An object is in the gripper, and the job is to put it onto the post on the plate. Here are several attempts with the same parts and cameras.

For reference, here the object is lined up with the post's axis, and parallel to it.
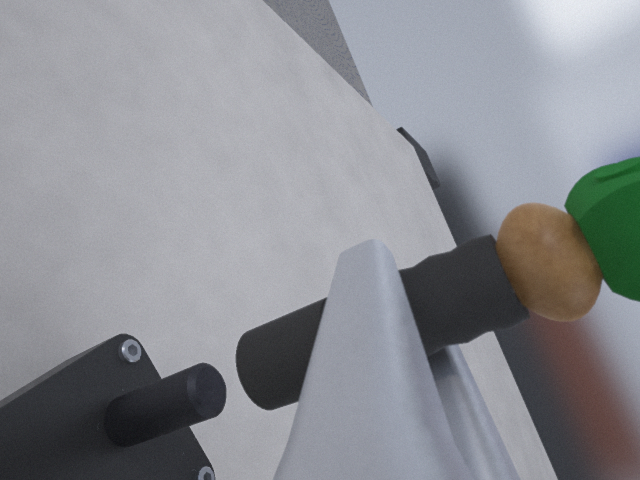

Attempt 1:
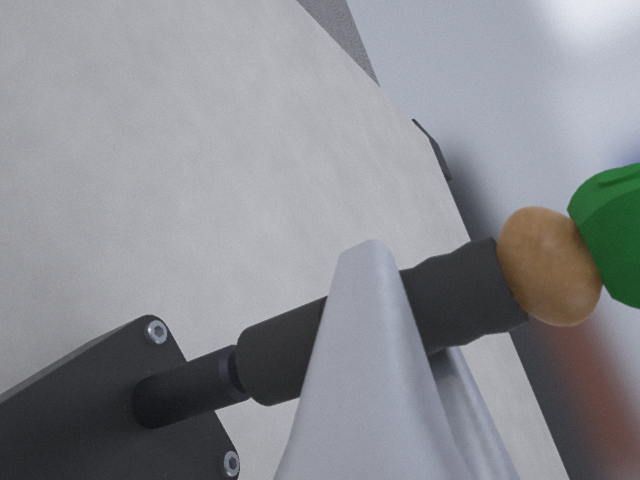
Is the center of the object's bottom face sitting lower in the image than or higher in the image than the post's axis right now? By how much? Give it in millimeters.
0 mm

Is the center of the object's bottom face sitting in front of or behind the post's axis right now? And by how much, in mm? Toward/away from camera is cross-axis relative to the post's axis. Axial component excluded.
0 mm

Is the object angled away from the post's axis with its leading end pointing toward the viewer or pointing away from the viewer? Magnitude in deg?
0°

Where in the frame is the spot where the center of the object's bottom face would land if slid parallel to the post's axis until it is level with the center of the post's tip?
(244, 371)

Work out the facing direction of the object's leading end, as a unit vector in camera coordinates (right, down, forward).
[-0.82, 0.39, 0.42]

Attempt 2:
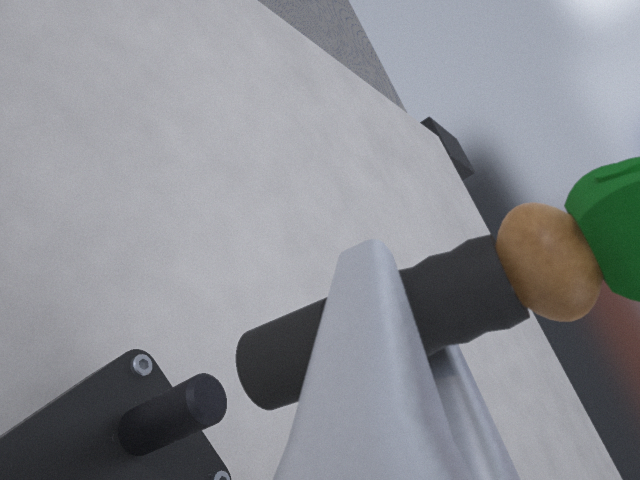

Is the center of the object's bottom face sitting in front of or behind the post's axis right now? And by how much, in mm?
In front, 3 mm

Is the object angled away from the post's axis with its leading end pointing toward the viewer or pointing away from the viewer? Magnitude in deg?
Toward, 5°

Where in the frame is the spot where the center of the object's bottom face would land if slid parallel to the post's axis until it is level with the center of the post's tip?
(201, 398)

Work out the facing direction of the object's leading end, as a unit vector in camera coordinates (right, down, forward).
[-0.82, 0.41, 0.40]

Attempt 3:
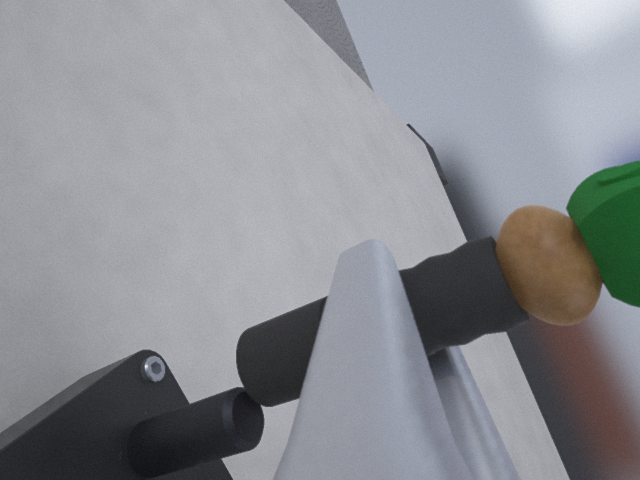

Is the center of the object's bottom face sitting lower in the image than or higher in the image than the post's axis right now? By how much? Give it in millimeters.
Higher, 8 mm

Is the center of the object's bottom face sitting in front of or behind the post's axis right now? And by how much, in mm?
Behind, 6 mm

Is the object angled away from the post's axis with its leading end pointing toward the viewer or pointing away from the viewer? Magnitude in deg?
Away, 1°

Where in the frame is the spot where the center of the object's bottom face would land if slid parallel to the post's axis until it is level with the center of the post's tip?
(254, 369)

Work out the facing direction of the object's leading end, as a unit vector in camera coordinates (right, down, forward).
[-0.82, 0.39, 0.42]

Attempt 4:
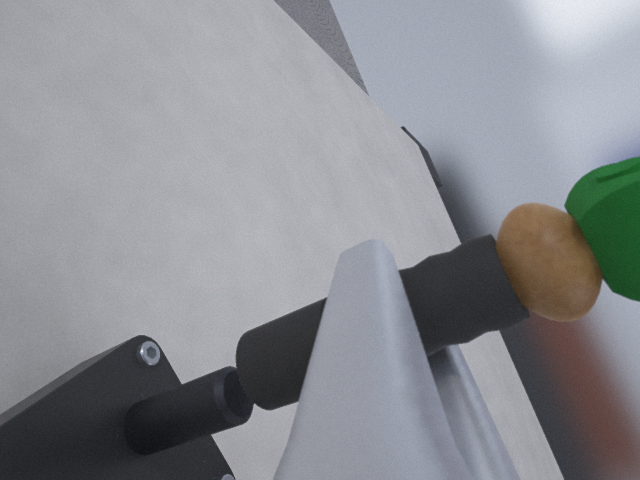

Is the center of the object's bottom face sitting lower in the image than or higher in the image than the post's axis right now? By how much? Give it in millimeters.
Higher, 3 mm

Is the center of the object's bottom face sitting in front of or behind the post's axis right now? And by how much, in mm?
Behind, 2 mm

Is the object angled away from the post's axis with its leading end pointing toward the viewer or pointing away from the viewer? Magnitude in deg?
0°

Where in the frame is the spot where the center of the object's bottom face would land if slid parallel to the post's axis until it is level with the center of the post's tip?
(240, 377)

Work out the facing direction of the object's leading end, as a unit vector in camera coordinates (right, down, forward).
[-0.82, 0.41, 0.40]

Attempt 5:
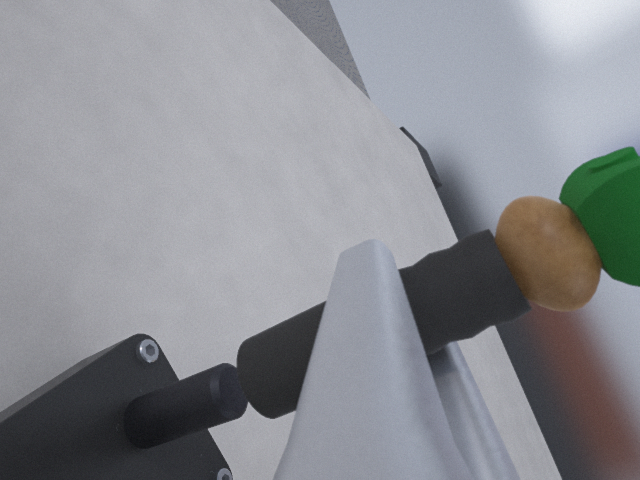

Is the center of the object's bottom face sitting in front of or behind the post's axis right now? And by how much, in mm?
In front, 2 mm

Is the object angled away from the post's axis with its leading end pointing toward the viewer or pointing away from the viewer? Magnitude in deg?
Toward, 2°

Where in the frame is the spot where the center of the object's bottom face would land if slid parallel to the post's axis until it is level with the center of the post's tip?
(228, 389)

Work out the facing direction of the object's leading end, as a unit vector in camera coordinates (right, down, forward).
[-0.82, 0.45, 0.35]

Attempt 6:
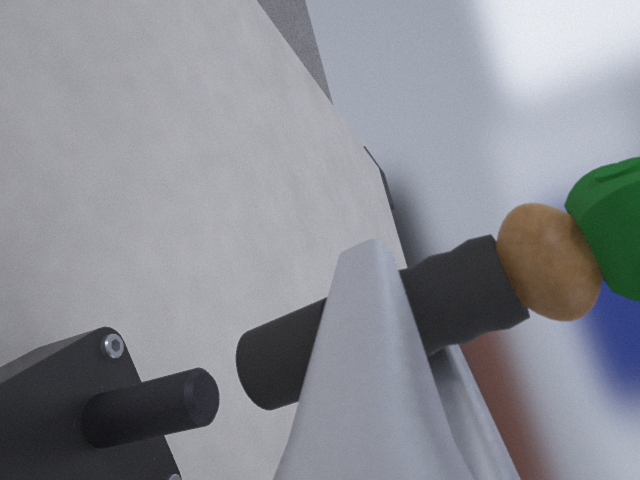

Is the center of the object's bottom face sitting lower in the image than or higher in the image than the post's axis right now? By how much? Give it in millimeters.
Higher, 2 mm

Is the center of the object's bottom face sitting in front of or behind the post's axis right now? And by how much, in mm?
Behind, 2 mm

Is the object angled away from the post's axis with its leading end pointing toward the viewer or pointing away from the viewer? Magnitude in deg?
Away, 8°

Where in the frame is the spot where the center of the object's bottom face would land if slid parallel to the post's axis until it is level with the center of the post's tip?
(208, 382)

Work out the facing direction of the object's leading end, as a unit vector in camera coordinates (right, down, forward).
[-0.82, 0.41, 0.40]

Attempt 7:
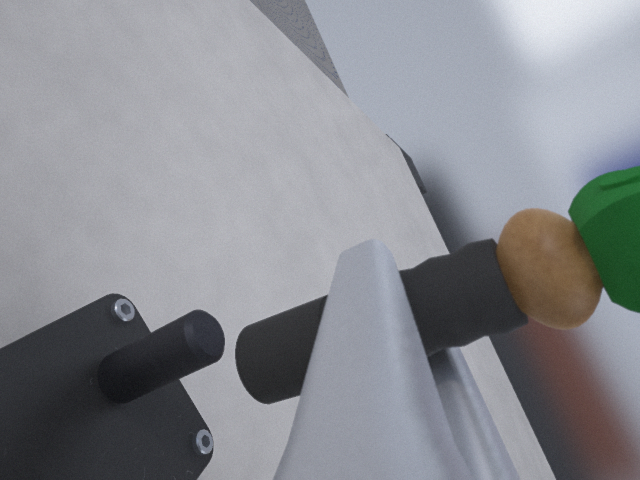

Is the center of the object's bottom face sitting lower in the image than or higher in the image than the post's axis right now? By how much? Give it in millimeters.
Lower, 10 mm

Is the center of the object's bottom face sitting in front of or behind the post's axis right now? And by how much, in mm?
Behind, 3 mm

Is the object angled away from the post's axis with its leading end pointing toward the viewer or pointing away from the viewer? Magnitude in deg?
Away, 3°

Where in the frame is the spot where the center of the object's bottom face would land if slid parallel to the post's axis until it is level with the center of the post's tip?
(235, 374)

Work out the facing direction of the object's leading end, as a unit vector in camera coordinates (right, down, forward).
[-0.82, 0.37, 0.43]
